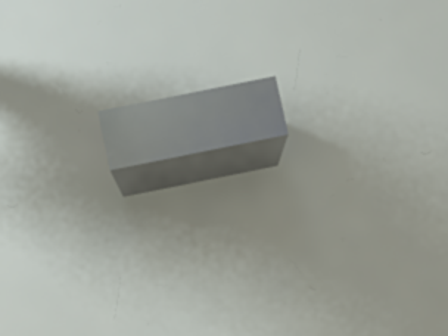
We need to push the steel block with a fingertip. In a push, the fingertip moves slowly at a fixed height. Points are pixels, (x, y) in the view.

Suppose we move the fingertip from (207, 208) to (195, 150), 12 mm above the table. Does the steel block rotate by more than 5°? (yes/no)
no
